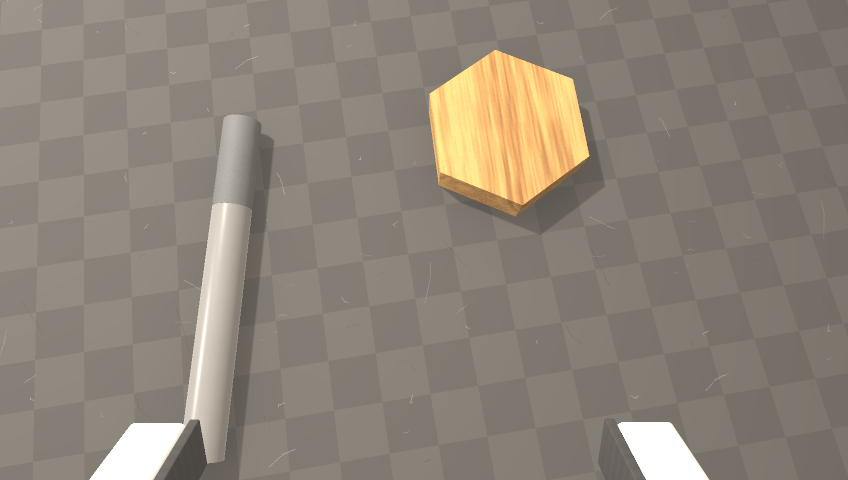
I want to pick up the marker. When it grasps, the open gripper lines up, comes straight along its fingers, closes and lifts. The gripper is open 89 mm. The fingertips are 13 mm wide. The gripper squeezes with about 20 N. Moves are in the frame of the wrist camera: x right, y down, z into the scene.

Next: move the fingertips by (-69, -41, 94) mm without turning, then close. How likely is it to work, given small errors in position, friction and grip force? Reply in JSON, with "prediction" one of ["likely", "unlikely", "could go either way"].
{"prediction": "could go either way"}

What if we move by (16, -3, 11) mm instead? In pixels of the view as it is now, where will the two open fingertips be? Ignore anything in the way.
(287, 410) and (649, 409)
